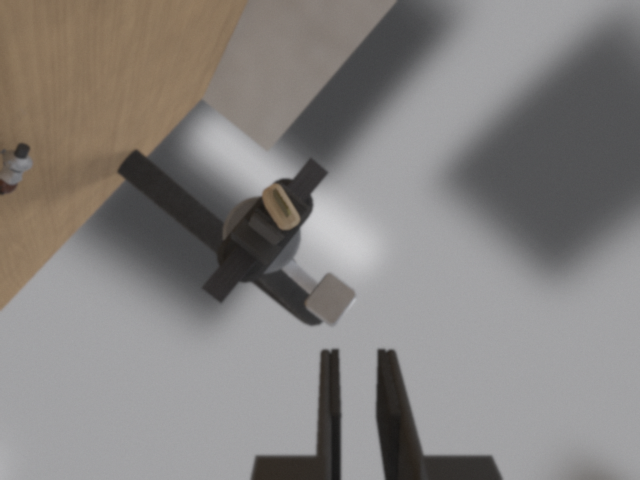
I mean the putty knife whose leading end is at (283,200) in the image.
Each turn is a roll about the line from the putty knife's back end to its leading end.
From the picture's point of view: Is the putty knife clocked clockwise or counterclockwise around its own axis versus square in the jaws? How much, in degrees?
19° clockwise
